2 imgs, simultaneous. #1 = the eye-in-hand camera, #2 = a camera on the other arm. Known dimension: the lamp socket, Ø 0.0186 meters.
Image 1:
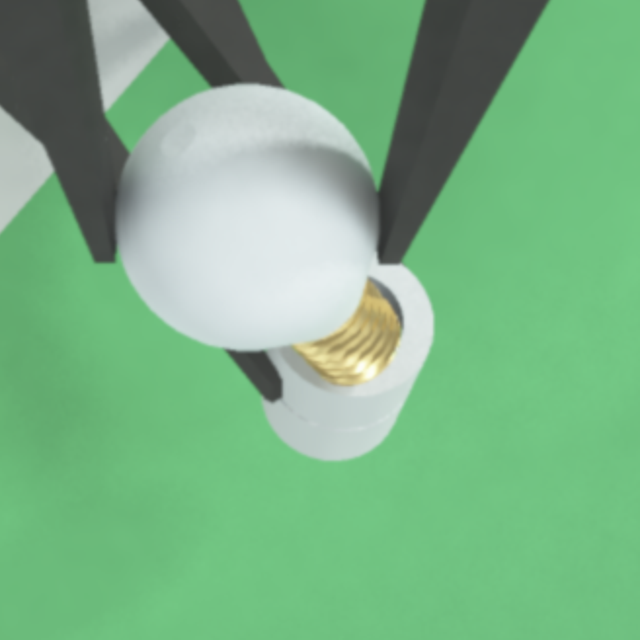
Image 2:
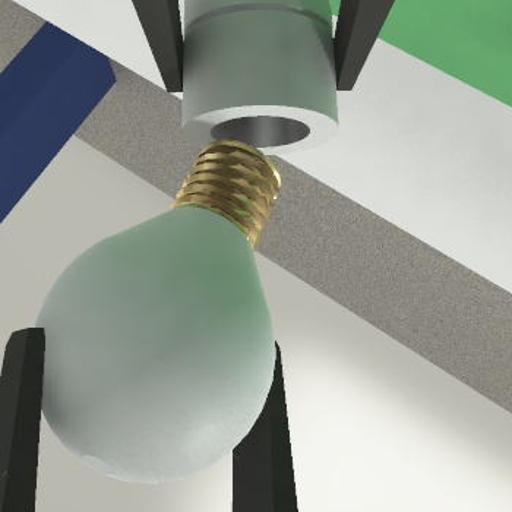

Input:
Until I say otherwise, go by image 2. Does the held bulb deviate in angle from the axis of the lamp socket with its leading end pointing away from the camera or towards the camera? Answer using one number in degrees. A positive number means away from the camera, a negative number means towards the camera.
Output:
+24
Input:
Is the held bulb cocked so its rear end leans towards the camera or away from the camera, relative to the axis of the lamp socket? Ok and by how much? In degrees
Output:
24° towards
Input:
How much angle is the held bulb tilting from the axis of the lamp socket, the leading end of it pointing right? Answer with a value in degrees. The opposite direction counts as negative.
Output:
+20
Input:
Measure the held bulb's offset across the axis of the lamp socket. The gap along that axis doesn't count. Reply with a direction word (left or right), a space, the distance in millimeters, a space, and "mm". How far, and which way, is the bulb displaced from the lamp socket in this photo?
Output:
left 3.7 mm
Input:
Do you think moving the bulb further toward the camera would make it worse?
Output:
No
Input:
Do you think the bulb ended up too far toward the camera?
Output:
No
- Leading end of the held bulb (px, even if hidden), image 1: x=357, y=343
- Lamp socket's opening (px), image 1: x=351, y=318
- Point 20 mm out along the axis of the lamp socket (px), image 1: x=366, y=268
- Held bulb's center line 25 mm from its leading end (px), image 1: x=290, y=268
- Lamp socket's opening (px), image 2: x=260, y=132
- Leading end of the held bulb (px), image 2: x=240, y=168
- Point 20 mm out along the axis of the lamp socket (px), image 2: x=262, y=240
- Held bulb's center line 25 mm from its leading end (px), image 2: x=189, y=276
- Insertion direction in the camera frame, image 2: [-0.01, -0.93, 0.37]
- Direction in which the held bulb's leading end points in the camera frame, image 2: [0.35, -0.65, 0.67]
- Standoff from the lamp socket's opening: 5.2 mm
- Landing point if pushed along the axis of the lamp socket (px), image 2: x=240, y=142
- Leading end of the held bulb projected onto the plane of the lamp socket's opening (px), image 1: x=353, y=355
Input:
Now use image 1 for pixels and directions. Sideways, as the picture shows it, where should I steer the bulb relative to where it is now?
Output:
Further left
